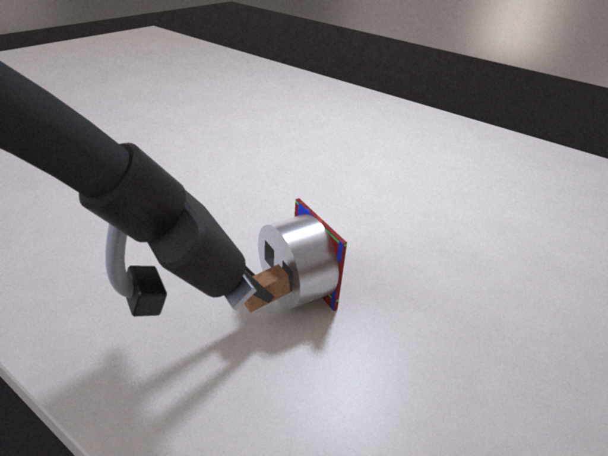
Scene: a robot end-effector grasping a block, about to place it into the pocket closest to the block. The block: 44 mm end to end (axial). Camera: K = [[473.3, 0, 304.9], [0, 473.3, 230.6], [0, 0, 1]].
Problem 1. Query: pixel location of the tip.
(284, 278)
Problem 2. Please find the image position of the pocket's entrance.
(287, 276)
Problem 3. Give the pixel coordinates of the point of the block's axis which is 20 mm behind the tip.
(266, 287)
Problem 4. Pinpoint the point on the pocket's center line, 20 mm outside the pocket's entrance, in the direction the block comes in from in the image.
(269, 282)
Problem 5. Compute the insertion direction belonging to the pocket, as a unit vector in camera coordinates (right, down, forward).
[0.85, -0.26, 0.46]
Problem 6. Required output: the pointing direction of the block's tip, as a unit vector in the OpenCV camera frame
[0.84, -0.38, 0.37]
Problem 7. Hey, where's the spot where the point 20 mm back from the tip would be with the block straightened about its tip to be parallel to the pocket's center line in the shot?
(266, 284)
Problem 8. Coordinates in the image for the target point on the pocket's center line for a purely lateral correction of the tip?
(283, 277)
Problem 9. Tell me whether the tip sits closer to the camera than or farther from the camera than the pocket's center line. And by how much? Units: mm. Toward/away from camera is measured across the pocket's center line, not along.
Can't tell exactly from this view: probably between 8.0 mm closer and 3.0 mm farther. A closer look or another angle would help.
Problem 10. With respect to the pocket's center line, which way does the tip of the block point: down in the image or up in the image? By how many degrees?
Up, 7°
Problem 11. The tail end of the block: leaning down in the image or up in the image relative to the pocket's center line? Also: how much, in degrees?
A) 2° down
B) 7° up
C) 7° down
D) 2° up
C
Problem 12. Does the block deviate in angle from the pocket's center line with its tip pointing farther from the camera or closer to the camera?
Closer
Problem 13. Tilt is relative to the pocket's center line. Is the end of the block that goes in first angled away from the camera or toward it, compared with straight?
toward
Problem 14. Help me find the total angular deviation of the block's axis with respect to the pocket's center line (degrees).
9°
